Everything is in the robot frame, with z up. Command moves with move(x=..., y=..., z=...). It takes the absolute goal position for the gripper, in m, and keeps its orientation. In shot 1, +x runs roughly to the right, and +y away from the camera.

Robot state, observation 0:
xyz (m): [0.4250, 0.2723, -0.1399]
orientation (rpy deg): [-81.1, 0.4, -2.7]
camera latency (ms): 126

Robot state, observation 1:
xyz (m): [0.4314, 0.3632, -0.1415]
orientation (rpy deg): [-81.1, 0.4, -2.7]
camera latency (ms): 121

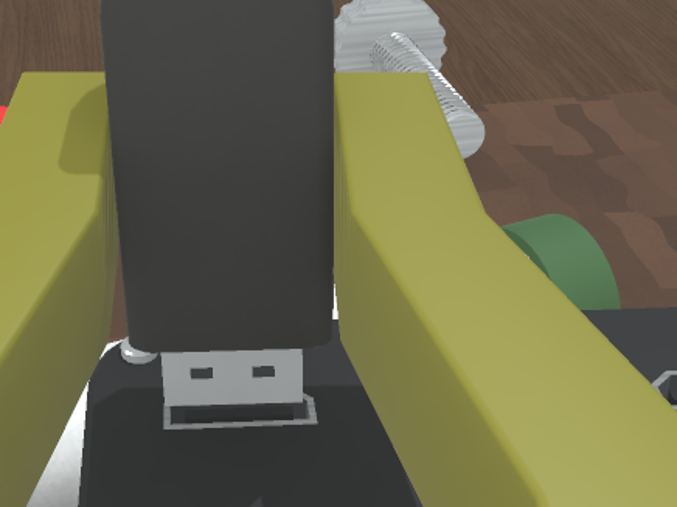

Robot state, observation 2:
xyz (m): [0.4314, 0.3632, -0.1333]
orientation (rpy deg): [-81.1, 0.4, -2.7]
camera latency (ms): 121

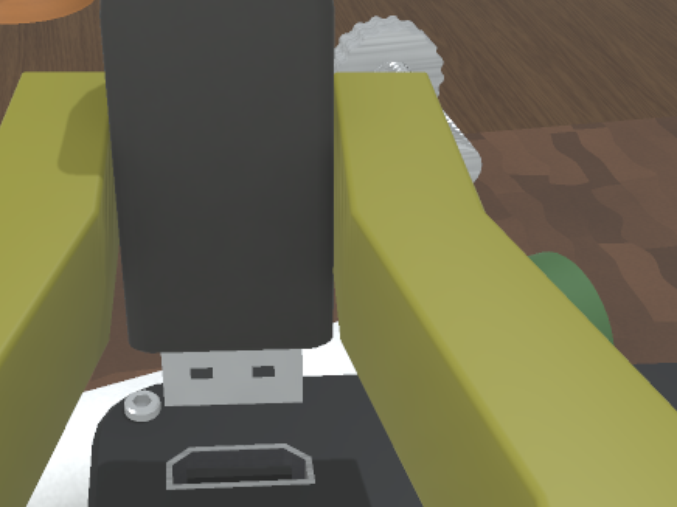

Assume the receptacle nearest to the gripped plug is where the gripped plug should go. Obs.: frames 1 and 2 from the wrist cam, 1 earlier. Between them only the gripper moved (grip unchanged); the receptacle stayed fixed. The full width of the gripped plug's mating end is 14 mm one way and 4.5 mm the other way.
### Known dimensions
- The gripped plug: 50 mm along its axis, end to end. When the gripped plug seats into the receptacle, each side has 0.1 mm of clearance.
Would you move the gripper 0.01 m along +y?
move(x=0.4314, y=0.3732, z=-0.1333)
